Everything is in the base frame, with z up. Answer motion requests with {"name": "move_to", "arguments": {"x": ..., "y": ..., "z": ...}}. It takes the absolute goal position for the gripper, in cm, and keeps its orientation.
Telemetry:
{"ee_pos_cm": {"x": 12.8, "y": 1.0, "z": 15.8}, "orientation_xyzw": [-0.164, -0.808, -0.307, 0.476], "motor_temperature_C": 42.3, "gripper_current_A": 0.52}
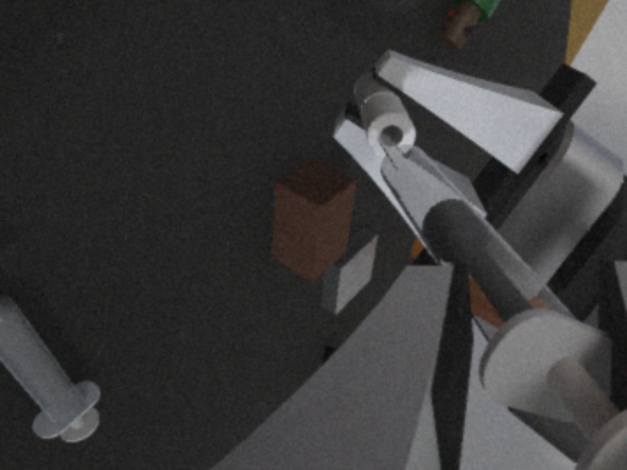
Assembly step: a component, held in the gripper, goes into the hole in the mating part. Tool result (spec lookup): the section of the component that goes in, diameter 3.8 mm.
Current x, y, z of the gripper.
{"x": 12.8, "y": 1.0, "z": 15.8}

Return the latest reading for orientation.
[-0.164, -0.808, -0.307, 0.476]
